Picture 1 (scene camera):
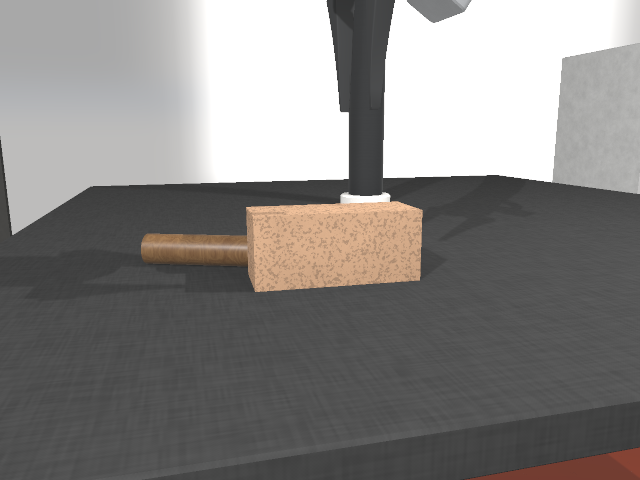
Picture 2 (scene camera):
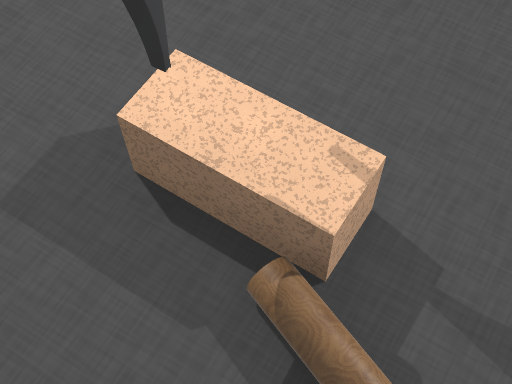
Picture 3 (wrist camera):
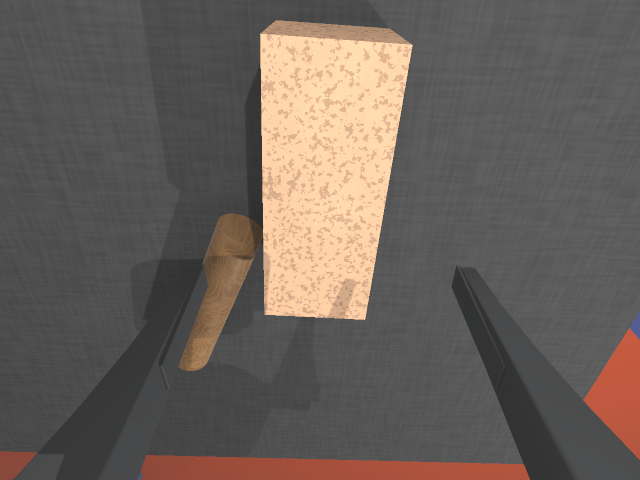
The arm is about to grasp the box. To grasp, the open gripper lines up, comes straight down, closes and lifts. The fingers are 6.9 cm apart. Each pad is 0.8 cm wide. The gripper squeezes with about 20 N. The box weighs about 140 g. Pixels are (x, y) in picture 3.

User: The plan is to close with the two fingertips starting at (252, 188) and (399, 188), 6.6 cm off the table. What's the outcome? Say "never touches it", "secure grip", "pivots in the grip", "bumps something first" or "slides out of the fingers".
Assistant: never touches it
